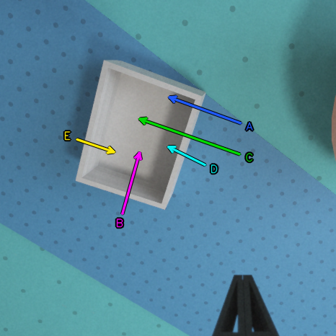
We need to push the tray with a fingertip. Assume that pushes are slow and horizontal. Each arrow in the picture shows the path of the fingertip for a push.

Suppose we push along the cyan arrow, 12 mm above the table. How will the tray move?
It slides along with almost no turn.

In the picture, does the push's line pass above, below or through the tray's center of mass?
Through it

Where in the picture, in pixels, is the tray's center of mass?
(144, 134)

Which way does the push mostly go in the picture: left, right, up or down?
left
